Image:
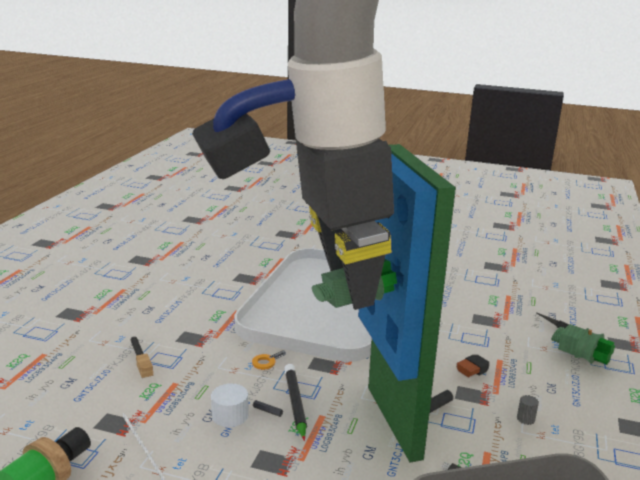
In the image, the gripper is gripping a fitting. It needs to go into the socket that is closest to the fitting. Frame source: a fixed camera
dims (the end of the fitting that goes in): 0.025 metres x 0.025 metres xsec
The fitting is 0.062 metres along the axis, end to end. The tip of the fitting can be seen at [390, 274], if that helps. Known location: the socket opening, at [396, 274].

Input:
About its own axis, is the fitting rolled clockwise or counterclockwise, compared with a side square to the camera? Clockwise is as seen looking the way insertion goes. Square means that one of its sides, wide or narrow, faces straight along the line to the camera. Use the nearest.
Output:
clockwise
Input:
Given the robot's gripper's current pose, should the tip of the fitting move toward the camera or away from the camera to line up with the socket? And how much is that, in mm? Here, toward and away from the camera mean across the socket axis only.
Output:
Unclear from this view: somewhere between 0.0 mm and 10.0 mm away. A closer look or another angle would help.
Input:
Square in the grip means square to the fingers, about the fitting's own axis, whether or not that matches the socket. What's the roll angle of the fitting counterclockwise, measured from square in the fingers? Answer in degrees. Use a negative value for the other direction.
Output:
+14.1
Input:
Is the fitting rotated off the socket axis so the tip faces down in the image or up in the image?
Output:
up
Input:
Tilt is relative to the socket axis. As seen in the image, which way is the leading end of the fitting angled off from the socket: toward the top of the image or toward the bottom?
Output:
top
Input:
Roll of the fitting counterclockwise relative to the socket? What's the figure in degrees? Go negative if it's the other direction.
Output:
+14.1
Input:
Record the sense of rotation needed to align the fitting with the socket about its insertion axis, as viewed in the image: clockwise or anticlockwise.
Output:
clockwise
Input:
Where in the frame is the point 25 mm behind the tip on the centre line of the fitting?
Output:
[361, 282]
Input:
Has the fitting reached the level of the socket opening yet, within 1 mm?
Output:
no
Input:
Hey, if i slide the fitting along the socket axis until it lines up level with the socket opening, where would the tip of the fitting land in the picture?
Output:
[398, 273]
